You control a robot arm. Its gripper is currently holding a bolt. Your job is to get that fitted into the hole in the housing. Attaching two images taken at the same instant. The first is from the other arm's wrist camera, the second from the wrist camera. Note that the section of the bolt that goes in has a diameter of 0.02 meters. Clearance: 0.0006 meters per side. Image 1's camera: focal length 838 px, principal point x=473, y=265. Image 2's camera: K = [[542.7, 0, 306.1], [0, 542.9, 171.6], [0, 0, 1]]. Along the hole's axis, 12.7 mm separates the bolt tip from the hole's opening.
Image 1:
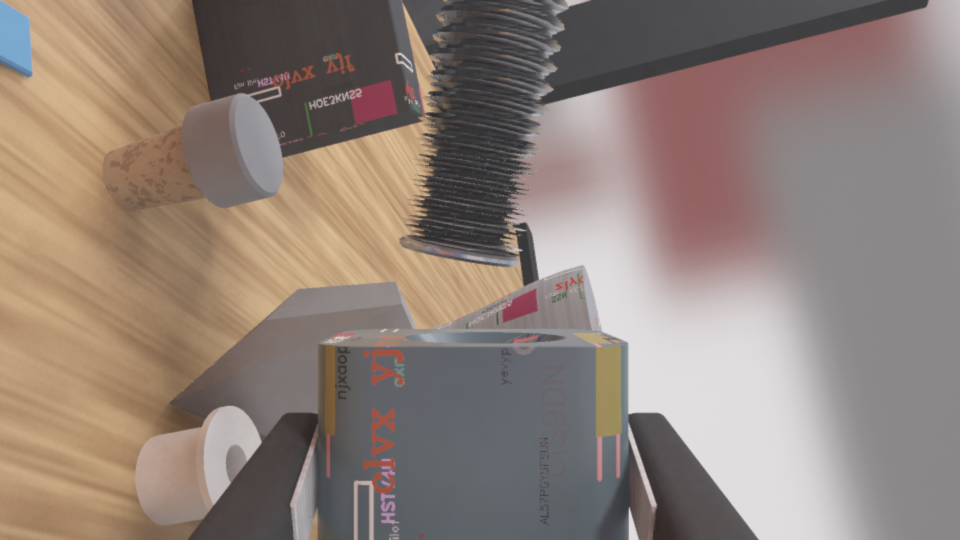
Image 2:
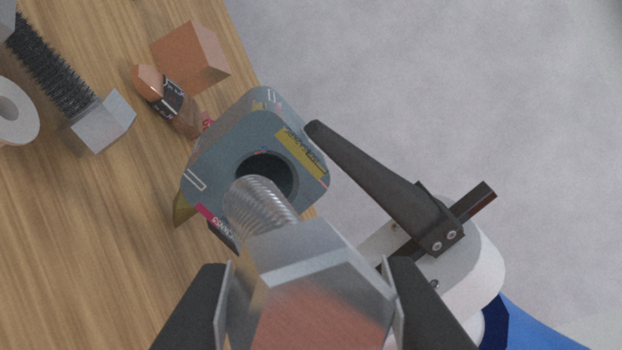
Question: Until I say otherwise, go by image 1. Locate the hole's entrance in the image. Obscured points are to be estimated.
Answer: x=484, y=337

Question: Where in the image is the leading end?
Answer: x=458, y=256

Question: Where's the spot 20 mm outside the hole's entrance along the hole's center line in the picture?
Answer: x=484, y=208

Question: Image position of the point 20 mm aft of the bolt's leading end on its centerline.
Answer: x=481, y=129

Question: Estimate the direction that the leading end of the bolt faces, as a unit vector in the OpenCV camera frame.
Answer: [-0.18, 0.98, 0.08]

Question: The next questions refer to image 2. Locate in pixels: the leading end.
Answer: x=251, y=201

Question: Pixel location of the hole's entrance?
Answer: x=263, y=183

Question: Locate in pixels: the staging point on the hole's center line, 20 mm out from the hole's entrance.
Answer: x=264, y=206

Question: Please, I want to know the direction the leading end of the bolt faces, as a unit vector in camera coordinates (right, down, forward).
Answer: [-0.27, -0.28, 0.92]

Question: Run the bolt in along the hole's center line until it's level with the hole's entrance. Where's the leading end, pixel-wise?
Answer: x=251, y=188

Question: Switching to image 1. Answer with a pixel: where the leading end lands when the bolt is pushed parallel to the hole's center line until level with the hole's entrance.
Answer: x=458, y=336

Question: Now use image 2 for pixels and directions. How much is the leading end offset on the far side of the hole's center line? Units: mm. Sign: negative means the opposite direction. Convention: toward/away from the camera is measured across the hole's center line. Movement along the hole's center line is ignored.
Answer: 2

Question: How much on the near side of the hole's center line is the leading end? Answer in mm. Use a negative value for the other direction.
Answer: -2

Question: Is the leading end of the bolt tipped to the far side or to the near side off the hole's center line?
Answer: far side

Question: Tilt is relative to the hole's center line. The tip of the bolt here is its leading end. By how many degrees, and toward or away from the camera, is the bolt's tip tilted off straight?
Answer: 3 degrees, away from the camera.

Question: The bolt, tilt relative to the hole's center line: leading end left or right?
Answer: left

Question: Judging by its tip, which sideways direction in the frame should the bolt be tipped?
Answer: Right

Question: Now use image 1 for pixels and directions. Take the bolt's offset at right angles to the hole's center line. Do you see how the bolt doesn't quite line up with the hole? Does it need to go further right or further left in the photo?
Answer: It needs to go further right.

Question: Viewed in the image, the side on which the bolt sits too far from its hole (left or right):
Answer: Left

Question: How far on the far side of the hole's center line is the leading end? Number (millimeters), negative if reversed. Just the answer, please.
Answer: 2
